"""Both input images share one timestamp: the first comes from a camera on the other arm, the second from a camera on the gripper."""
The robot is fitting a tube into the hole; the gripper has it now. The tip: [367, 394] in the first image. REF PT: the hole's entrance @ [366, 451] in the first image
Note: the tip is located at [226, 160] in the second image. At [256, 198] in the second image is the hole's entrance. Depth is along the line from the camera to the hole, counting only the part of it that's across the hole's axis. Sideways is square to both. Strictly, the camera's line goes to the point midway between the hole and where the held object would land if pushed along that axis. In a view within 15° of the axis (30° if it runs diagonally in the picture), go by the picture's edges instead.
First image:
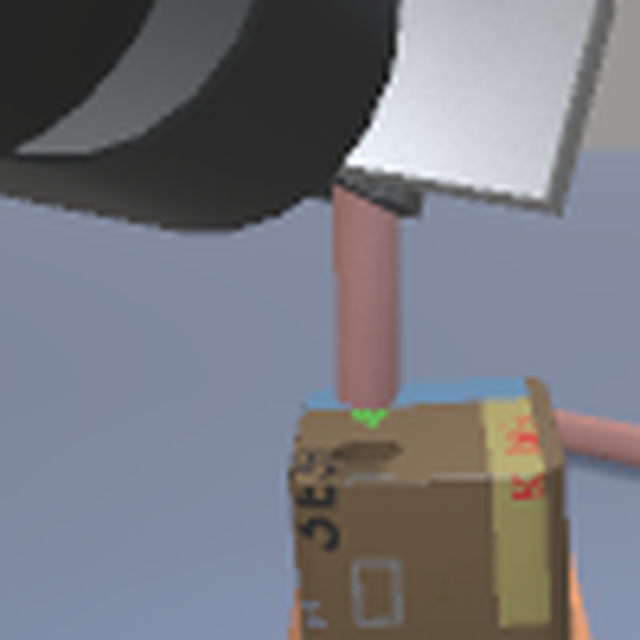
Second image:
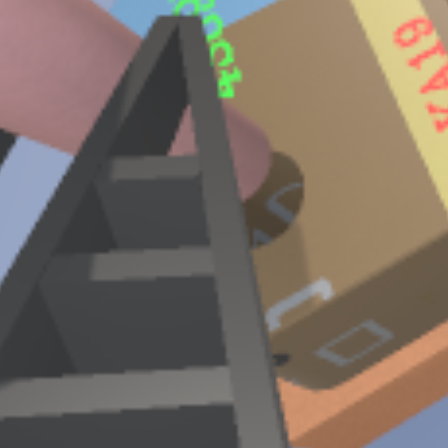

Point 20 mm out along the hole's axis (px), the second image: [179, 141]
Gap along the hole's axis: 9 mm
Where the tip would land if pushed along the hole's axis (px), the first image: [371, 448]

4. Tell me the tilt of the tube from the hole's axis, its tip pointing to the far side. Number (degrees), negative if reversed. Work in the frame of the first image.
+13

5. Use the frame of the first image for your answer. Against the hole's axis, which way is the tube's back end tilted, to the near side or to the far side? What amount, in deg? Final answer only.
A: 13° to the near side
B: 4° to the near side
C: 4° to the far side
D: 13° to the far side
A
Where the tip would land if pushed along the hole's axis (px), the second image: [259, 185]

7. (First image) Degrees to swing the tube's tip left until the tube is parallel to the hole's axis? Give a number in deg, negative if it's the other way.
-3

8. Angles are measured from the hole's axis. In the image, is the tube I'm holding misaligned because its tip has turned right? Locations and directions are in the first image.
No
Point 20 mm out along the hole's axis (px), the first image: [358, 335]
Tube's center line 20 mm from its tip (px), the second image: [163, 126]

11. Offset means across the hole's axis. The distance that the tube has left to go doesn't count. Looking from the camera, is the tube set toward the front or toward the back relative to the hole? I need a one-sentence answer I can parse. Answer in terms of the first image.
It is set toward the back.

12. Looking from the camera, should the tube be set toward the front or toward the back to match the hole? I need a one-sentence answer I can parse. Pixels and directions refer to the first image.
It should be set toward the front.

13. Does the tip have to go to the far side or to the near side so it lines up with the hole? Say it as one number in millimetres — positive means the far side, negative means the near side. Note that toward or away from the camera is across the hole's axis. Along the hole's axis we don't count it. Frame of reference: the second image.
-1

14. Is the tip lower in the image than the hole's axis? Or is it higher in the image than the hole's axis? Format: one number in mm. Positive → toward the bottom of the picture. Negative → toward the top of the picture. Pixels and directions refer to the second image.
-1
